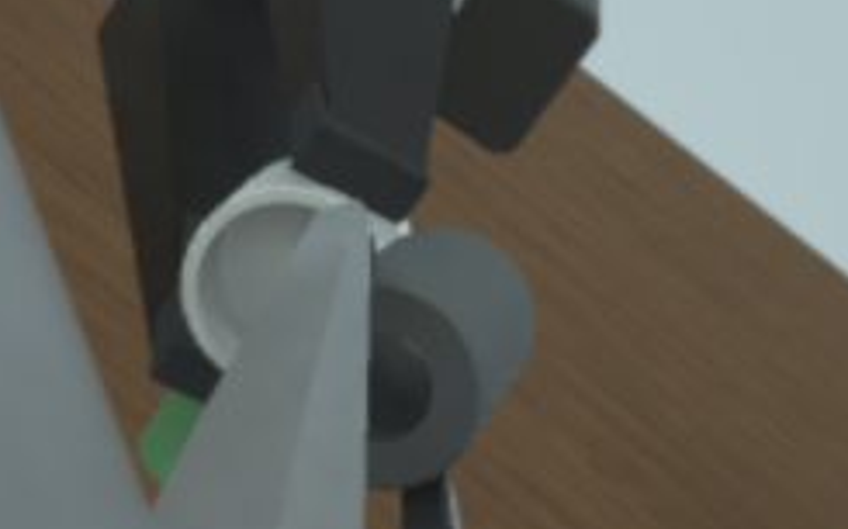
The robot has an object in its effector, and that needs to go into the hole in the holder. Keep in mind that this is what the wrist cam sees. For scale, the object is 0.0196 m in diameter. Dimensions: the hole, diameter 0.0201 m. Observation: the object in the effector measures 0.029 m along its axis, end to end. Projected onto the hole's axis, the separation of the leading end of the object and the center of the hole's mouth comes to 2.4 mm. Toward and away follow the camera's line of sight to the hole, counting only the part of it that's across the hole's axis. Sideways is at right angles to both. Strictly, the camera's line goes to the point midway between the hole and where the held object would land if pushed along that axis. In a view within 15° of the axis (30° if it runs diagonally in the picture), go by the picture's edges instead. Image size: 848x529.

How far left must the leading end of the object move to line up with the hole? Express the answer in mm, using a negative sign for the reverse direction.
16.4

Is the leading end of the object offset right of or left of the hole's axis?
right

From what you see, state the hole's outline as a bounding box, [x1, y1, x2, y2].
[196, 202, 377, 380]

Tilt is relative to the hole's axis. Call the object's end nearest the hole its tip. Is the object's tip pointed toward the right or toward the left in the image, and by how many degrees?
Toward the right, 8°

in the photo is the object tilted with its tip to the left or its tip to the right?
right

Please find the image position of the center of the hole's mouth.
(286, 292)

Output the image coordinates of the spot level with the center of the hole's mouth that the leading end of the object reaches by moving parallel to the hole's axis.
(445, 312)

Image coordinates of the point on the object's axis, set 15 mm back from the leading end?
(411, 350)

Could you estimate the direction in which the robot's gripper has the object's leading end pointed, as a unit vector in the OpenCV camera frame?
[0.25, -0.16, 0.95]

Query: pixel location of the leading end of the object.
(443, 317)

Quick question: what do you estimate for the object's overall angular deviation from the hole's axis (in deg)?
9
